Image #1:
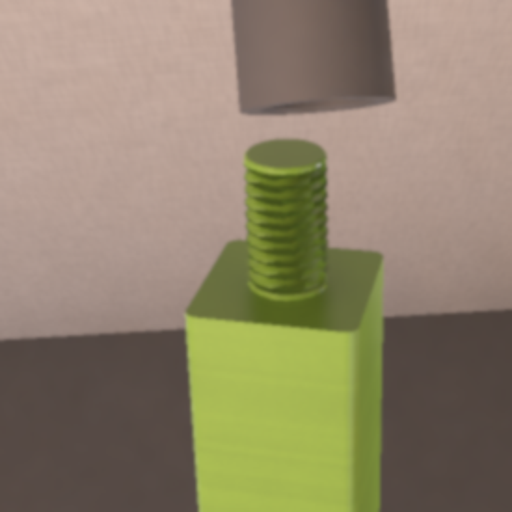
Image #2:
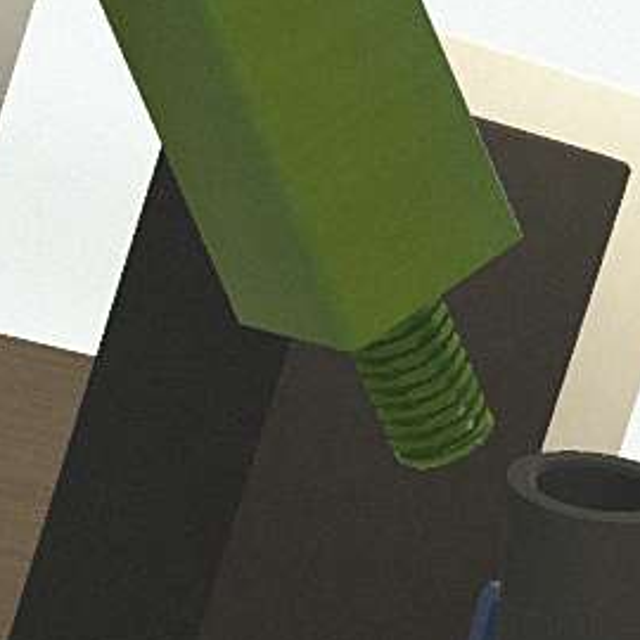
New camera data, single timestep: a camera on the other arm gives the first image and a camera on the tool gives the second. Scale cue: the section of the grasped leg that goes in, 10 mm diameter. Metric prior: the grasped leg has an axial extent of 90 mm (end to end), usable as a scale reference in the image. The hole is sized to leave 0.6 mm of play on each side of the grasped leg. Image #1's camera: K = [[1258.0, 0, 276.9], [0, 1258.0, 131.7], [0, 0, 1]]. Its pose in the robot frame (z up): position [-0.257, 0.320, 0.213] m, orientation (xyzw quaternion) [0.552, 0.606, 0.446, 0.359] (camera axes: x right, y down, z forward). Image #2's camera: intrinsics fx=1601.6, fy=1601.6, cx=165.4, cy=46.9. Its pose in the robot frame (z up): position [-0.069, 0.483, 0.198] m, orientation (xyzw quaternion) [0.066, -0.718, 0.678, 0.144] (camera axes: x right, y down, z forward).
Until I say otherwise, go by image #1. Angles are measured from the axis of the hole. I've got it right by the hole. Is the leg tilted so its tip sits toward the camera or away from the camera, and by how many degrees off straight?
Tip toward the camera, 25°
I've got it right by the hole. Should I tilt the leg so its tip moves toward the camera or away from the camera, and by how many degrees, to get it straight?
Tip away from the camera, 25°
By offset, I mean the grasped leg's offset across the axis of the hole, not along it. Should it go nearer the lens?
Yes
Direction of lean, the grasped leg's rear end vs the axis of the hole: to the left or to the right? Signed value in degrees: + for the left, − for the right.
3
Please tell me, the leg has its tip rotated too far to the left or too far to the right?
Too far to the right.
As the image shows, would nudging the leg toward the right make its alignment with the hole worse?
No
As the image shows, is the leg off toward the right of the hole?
No
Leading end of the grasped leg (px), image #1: (285, 152)
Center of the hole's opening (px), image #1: (317, 106)
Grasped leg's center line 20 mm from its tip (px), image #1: (288, 305)
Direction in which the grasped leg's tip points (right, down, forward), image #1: [-0.02, -0.93, -0.37]
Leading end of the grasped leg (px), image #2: (445, 439)
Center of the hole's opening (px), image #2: (597, 484)
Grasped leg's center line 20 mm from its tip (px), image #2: (363, 249)
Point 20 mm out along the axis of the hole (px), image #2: (612, 274)
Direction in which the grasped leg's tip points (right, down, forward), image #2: [0.40, 0.90, 0.18]
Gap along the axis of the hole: 3.8 mm
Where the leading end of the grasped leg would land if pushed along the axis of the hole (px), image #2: (442, 479)
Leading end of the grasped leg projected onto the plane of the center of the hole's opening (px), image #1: (282, 119)
